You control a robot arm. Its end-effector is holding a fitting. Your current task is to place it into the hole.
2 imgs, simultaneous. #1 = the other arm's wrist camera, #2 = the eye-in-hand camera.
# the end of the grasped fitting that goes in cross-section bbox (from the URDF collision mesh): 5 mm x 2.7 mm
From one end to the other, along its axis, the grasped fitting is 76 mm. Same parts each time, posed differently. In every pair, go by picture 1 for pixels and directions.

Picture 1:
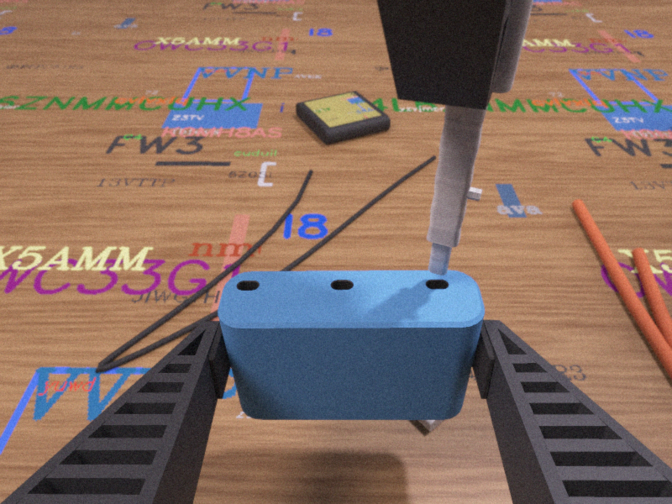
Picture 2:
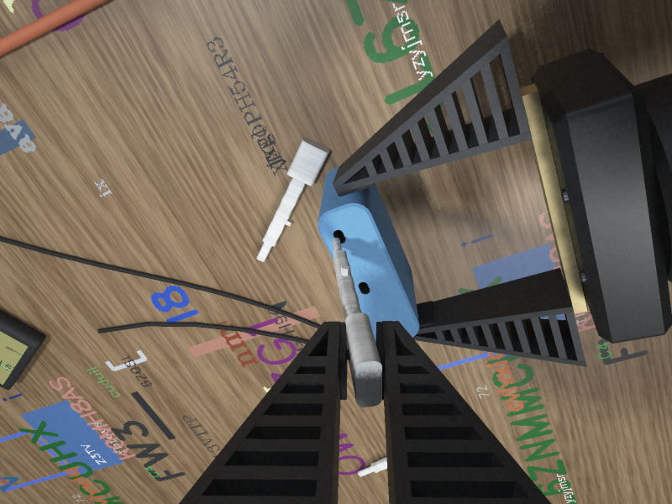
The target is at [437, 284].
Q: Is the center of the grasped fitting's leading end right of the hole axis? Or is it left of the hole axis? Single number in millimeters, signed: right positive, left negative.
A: -0.4
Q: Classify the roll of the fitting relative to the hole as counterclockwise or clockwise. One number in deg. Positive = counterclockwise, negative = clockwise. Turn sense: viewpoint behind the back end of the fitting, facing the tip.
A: -21
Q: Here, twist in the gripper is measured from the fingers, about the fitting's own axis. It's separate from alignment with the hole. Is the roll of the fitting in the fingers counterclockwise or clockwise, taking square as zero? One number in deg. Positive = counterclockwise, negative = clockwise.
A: 0
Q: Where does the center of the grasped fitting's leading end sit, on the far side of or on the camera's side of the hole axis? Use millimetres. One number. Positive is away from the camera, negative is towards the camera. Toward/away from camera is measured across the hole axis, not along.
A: +1.1
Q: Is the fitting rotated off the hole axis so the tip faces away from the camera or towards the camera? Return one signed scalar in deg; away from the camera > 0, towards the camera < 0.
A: +9
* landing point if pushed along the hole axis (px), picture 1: [436, 281]
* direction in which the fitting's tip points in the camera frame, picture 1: [0.04, 0.64, 0.76]

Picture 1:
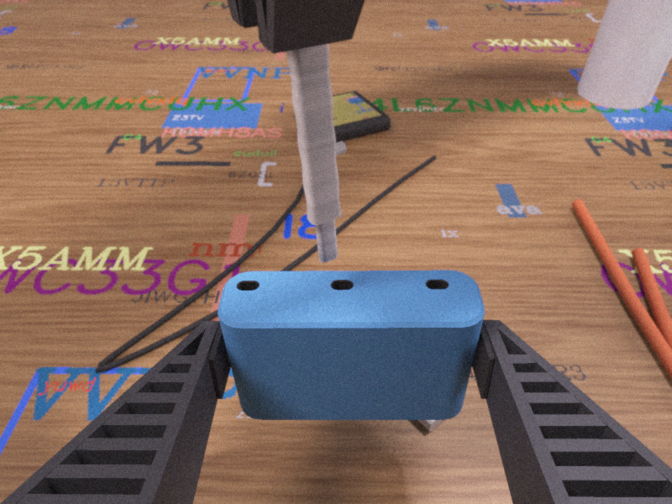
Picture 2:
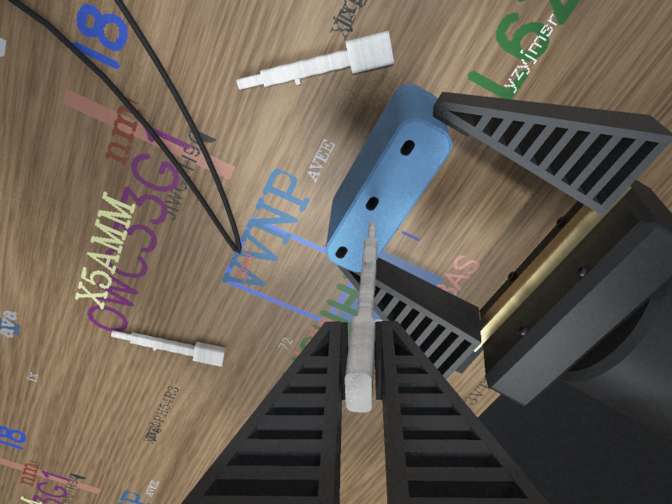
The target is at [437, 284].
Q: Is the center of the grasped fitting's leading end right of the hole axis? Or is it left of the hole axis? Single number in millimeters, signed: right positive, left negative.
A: -28.4
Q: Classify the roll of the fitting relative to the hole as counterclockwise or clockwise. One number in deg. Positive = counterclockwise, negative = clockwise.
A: +29
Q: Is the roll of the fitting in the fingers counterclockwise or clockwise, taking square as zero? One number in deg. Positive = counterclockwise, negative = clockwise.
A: 0
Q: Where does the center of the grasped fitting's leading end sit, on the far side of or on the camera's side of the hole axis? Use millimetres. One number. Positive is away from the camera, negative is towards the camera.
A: -4.5
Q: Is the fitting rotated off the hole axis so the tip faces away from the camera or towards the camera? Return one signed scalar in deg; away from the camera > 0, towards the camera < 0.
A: -1
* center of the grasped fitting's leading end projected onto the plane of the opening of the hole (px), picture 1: [329, 289]
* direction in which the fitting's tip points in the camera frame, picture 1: [0.07, 0.77, 0.64]

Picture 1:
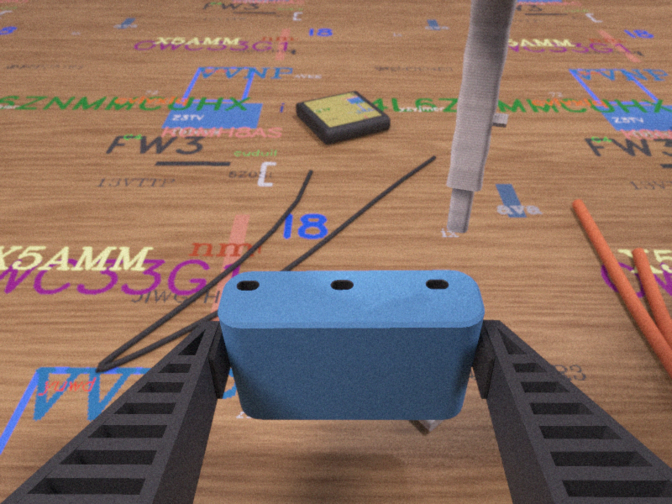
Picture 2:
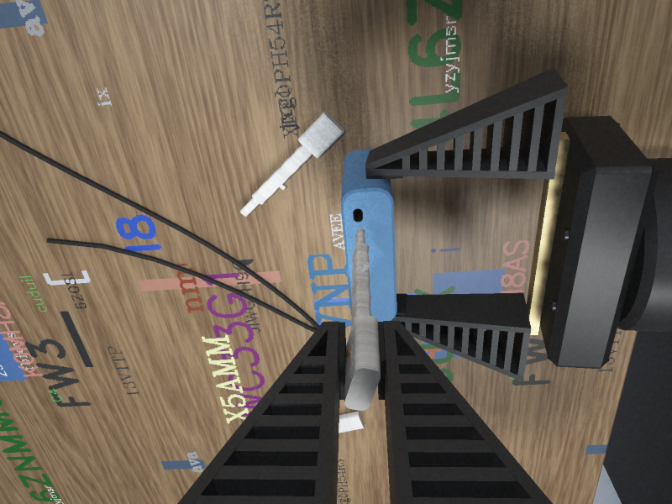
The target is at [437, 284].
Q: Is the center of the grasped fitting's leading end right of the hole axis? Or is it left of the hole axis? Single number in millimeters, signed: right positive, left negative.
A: +2.8
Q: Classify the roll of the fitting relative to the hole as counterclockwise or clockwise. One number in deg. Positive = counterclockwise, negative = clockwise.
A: -17
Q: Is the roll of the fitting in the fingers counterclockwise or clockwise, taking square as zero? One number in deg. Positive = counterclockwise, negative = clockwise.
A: -14
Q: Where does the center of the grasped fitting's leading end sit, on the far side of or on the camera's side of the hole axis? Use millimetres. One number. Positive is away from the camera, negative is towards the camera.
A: -0.2
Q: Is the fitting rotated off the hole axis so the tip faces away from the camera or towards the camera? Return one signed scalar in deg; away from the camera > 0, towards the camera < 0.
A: 0
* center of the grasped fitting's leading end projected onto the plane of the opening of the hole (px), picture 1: [447, 286]
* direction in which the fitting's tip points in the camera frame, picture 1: [0.02, 0.76, 0.65]

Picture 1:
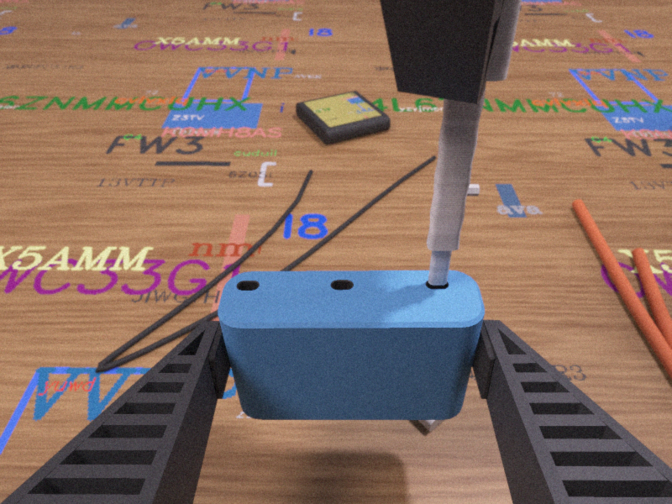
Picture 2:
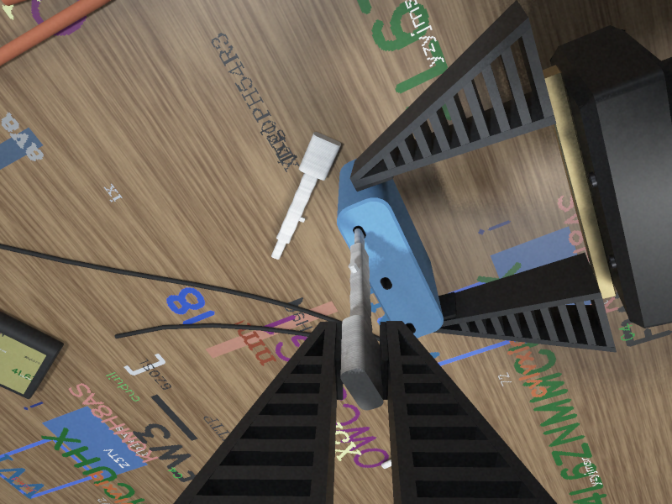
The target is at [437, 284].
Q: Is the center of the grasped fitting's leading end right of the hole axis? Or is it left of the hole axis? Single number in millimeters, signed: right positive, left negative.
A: 0.0
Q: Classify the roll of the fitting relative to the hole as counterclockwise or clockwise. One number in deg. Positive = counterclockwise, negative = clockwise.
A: 0
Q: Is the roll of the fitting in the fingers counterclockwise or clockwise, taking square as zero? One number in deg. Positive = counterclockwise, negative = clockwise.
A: +24
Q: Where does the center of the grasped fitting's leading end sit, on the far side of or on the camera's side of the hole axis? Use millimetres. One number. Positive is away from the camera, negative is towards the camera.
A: +0.1
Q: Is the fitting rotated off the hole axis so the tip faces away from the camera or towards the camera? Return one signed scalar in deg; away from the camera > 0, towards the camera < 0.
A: 0
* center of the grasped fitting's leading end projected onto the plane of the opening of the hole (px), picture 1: [437, 283]
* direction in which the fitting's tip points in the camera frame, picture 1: [0.02, 0.76, 0.65]

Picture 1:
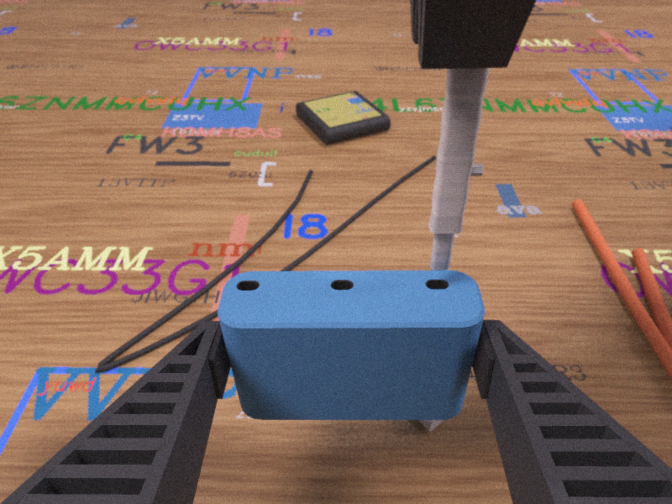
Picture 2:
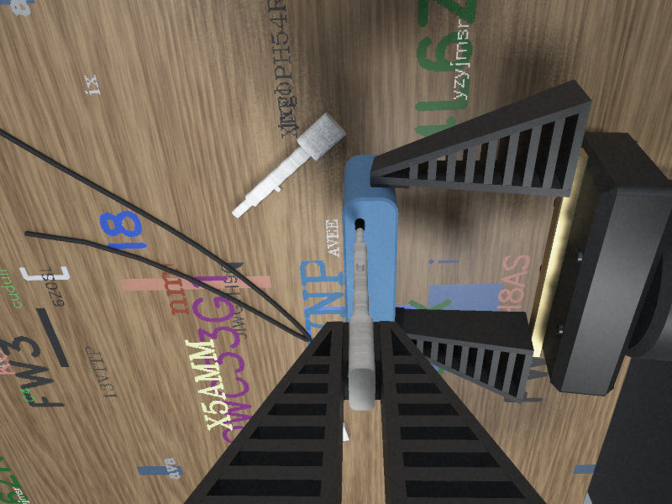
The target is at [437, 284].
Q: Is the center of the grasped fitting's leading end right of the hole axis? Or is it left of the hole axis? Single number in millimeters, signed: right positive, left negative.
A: 0.0
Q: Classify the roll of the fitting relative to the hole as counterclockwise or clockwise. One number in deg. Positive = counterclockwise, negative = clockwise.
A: 0
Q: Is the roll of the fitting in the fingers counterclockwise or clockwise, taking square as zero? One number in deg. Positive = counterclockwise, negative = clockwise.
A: 0
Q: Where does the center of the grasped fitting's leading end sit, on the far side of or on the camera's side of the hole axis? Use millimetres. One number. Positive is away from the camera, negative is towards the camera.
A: 0.0
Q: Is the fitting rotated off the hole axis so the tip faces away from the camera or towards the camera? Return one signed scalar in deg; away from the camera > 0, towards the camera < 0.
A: 0
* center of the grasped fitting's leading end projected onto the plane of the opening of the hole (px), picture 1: [437, 284]
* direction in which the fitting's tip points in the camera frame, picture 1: [0.02, 0.76, 0.65]

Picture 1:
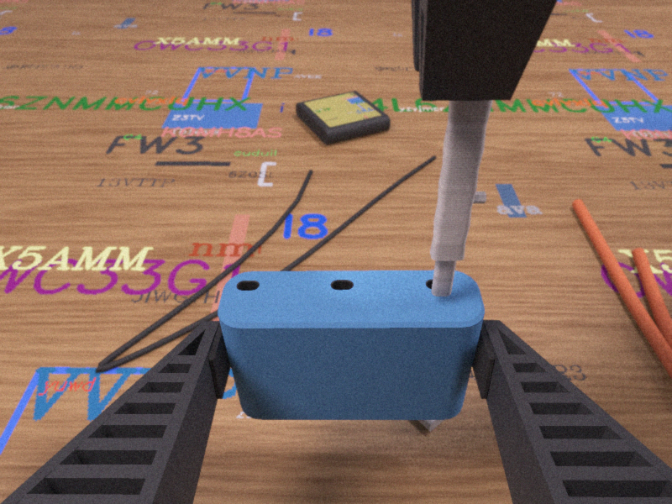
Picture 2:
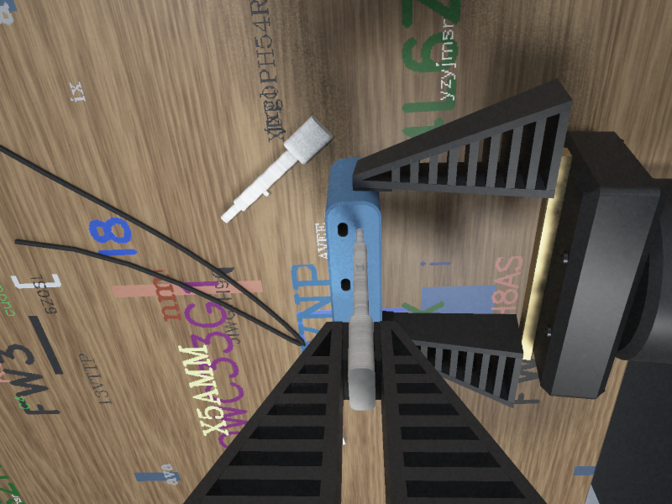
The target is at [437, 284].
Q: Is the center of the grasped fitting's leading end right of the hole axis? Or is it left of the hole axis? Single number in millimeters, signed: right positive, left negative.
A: +1.3
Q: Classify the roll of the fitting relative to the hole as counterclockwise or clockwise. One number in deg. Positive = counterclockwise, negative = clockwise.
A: 0
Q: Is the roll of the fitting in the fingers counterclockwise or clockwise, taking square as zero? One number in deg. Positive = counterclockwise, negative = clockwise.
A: +1
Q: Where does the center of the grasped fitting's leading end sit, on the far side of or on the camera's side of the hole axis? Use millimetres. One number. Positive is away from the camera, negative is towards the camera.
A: -6.3
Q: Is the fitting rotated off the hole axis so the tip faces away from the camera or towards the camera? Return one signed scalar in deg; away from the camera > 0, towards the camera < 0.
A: 0
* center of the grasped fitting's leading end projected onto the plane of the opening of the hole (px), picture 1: [439, 301]
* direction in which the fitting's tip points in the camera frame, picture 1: [0.02, 0.76, 0.65]
